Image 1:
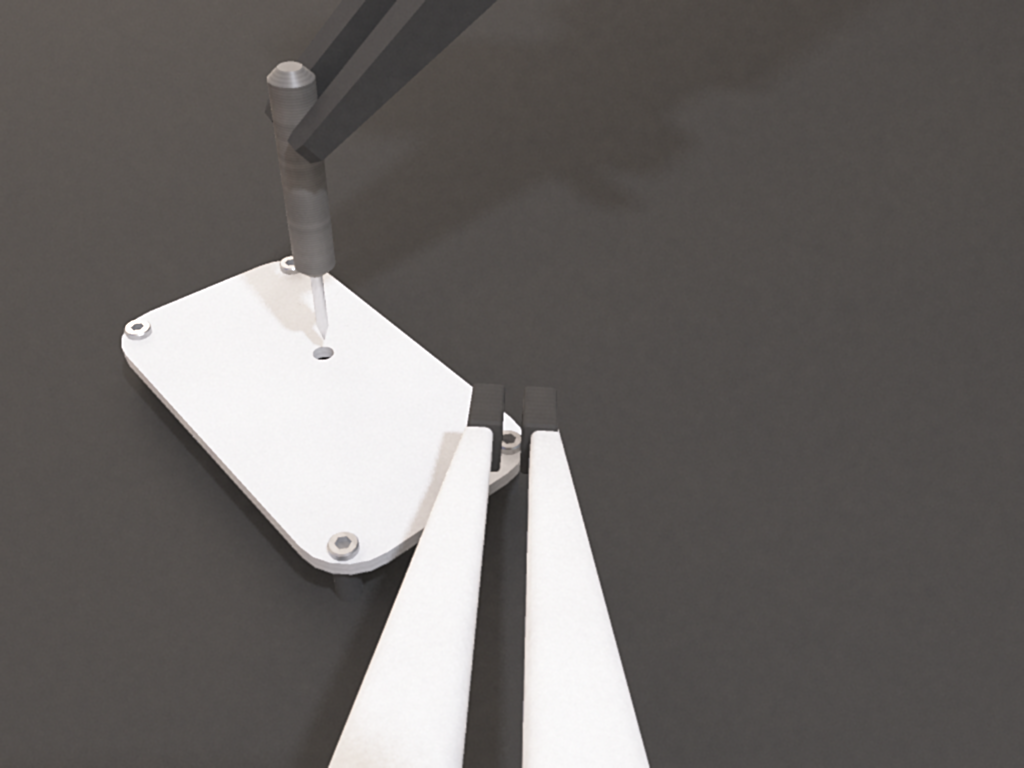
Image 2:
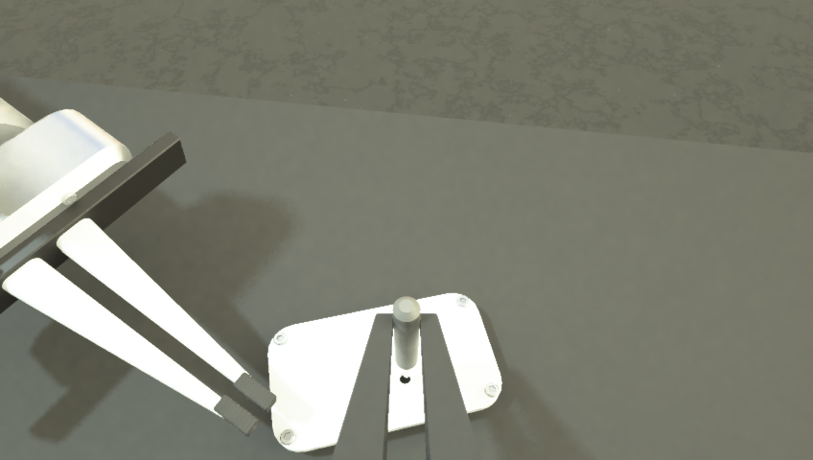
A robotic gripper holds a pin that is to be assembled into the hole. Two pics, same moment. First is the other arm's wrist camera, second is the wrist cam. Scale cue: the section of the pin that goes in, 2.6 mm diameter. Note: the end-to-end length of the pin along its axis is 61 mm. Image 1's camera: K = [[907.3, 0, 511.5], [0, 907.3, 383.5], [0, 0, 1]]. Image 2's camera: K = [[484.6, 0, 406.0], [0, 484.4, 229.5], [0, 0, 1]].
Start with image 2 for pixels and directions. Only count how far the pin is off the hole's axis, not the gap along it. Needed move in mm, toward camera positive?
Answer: -1 mm
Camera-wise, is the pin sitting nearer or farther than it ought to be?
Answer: nearer
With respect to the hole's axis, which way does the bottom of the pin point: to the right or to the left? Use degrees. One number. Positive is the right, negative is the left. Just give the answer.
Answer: 0
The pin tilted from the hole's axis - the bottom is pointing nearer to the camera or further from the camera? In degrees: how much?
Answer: 0 degrees
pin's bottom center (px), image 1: (324, 339)
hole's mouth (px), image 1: (323, 353)
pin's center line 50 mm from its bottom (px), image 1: (296, 124)
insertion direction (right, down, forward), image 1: [-0.04, 0.74, 0.67]
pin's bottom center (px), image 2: (406, 377)
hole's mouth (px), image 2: (405, 378)
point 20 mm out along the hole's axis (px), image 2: (404, 359)
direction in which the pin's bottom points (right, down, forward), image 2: [0.00, 0.59, 0.81]
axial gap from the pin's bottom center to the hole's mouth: 3 mm
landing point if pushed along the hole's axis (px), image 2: (406, 380)
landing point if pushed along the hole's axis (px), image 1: (325, 350)
